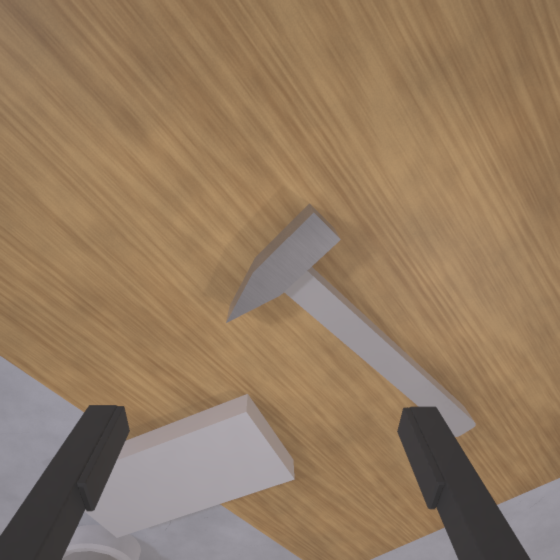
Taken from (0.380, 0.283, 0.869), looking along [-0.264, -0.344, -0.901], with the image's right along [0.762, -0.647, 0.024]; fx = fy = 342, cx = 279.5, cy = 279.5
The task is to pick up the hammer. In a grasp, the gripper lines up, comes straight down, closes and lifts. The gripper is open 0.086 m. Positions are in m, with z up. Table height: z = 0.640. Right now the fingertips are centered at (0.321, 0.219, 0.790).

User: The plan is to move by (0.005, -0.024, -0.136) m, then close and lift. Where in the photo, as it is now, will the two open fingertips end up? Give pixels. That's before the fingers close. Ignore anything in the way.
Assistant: (233, 276) and (357, 278)

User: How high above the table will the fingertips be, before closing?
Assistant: 0.014 m

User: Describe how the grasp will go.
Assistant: It's held firmly, and lifts cleanly.
